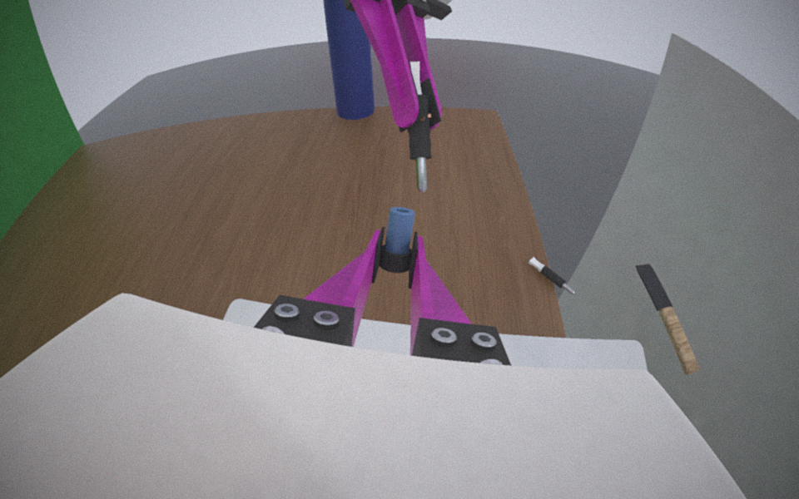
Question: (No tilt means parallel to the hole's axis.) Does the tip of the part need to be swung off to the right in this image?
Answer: No.

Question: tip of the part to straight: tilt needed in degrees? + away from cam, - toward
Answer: +14.1°

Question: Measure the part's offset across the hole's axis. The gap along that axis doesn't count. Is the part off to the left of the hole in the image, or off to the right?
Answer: It's off to the right.

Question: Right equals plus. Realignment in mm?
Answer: -7 mm

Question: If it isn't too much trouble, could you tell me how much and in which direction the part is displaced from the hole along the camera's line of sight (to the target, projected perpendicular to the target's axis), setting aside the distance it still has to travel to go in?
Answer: 24 mm away from the camera

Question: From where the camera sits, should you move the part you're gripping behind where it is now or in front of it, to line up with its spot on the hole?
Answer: In front

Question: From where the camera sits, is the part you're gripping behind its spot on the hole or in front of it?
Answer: Behind
